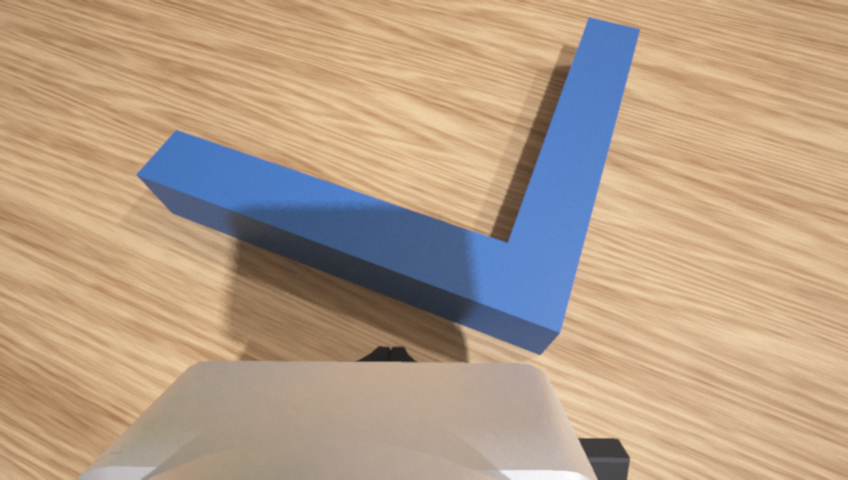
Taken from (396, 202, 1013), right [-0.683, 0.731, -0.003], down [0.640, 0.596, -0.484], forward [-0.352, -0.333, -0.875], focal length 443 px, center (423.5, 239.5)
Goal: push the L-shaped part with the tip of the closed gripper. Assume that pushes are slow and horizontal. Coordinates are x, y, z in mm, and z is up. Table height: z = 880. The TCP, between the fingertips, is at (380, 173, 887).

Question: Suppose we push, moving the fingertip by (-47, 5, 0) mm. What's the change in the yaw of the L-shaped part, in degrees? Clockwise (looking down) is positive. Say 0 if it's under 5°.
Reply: -13
